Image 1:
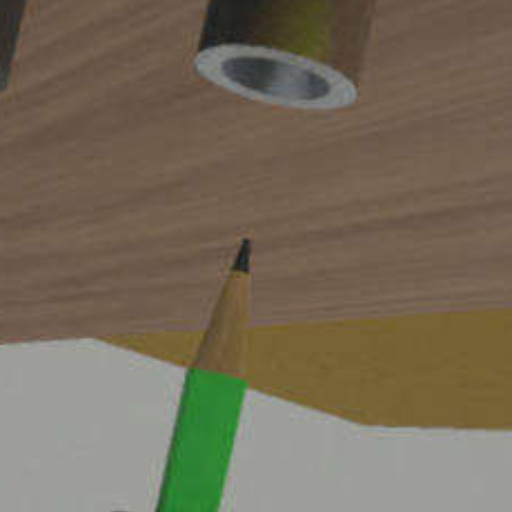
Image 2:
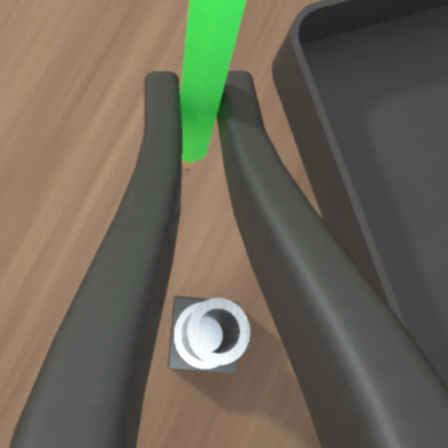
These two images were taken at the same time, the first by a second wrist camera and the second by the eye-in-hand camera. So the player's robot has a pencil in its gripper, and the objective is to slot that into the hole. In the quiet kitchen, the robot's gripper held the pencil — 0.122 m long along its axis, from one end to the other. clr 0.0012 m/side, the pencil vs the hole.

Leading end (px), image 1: [247, 239]
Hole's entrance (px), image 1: [275, 79]
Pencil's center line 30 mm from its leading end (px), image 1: [197, 463]
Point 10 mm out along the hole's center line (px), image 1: [252, 181]
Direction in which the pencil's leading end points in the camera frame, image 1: [0.22, -0.98, 0.01]
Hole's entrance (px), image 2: [218, 330]
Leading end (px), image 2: [187, 168]
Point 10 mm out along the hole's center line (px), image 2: [223, 329]
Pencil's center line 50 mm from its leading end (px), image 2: [200, 90]
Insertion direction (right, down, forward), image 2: [-0.05, 0.37, 0.93]
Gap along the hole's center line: 8.2 mm
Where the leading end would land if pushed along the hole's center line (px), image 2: [185, 177]
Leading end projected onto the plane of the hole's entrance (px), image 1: [261, 177]
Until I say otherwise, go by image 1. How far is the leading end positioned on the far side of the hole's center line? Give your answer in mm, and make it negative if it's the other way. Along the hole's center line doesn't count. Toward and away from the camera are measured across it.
40.4
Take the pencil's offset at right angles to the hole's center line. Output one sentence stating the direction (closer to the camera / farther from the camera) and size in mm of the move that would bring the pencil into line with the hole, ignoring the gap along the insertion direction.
Move it 40.4 mm closer to the camera.
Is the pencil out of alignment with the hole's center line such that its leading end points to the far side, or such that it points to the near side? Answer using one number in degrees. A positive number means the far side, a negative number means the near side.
0
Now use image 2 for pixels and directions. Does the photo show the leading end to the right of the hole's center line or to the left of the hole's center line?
Left
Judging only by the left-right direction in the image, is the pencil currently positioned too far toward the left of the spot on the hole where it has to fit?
Yes
